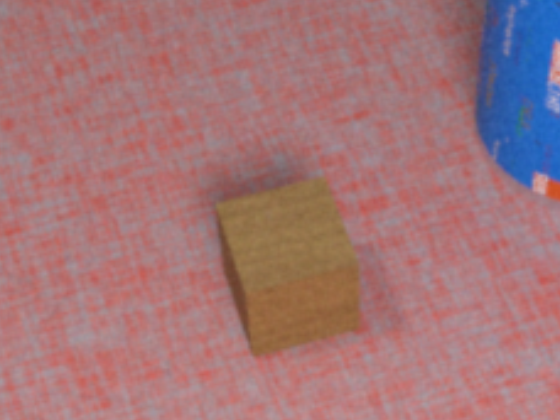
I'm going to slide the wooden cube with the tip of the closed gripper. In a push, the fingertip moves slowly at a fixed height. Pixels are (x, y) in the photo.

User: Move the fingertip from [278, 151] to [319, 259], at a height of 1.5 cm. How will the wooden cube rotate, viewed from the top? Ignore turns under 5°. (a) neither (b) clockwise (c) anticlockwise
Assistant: b
